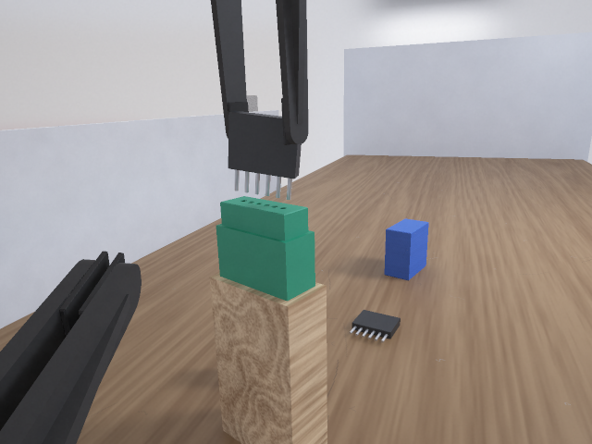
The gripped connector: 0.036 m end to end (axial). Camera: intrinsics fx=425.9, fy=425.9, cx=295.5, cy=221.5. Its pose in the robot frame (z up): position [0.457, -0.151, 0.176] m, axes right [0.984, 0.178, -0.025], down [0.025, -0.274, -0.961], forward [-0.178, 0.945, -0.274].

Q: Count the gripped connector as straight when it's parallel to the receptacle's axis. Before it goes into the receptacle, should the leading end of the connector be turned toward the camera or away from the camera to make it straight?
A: toward

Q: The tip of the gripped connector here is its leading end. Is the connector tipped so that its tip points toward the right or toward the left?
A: Its tip points toward the left.

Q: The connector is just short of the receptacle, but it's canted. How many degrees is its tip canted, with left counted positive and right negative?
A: +5°

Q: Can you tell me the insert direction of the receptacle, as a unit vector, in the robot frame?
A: [0.00, 0.00, -1.00]

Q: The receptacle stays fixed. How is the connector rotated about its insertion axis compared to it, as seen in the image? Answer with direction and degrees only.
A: counterclockwise 24 degrees

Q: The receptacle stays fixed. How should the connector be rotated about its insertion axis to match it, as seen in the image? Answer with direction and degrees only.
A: clockwise 24 degrees

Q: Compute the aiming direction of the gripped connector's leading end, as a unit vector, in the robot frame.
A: [-0.12, 0.09, -0.99]

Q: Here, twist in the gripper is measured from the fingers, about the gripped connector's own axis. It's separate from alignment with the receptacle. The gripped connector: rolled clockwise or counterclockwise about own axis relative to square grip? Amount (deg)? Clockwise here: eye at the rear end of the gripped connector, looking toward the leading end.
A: Counterclockwise, 24°

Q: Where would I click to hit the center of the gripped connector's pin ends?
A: (262, 194)

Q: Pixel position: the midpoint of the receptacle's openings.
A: (262, 204)

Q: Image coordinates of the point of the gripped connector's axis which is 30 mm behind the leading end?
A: (265, 128)

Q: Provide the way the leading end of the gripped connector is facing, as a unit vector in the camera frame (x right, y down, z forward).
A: [-0.08, 0.92, 0.37]

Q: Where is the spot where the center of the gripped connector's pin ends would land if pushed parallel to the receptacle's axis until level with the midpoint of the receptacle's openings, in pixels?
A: (262, 204)

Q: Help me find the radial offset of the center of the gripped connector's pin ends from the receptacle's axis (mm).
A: 0.3 mm
